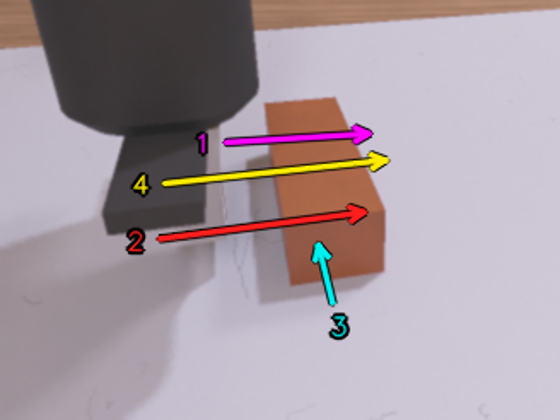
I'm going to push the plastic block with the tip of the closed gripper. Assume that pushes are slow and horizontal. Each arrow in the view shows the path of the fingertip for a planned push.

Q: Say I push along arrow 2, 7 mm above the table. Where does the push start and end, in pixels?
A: From (160, 238) to (364, 212)

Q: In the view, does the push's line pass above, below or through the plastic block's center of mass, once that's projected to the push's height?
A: Below it

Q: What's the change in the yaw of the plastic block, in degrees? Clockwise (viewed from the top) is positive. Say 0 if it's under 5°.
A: -40
